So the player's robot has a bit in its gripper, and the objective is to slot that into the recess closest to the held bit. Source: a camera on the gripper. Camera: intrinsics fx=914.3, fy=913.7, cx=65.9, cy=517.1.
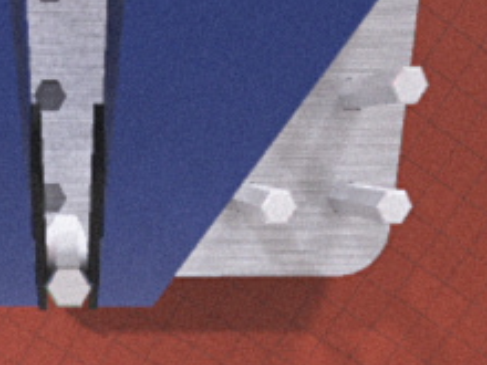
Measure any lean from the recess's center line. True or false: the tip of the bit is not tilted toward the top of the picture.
False
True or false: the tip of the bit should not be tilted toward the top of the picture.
True
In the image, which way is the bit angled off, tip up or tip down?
Tip up
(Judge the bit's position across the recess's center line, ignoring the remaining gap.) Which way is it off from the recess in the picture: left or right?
Right
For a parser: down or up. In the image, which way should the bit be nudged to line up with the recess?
up
